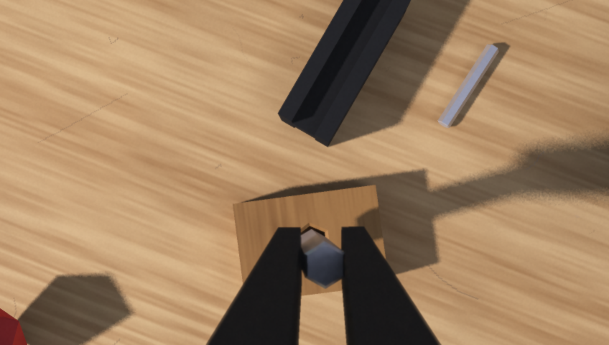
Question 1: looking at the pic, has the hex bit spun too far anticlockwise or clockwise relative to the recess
clockwise
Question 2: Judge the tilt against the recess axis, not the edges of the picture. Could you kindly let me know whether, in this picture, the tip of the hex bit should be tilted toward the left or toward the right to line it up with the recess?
The tip should be tilted toward the right.
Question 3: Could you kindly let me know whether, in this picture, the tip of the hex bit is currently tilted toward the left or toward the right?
The tip is tilted toward the left.
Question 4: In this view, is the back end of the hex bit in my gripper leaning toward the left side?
No
